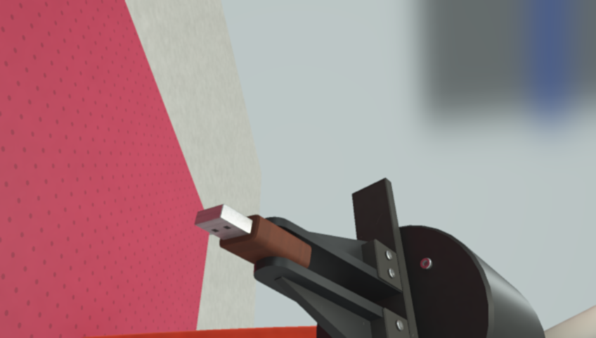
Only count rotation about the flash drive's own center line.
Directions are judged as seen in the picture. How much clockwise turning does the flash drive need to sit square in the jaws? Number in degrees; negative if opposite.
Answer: -12
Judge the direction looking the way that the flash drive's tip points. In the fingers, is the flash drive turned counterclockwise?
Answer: yes
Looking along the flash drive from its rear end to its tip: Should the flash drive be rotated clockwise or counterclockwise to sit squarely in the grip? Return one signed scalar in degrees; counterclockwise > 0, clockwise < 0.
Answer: -12
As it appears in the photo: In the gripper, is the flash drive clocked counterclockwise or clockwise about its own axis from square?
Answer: clockwise
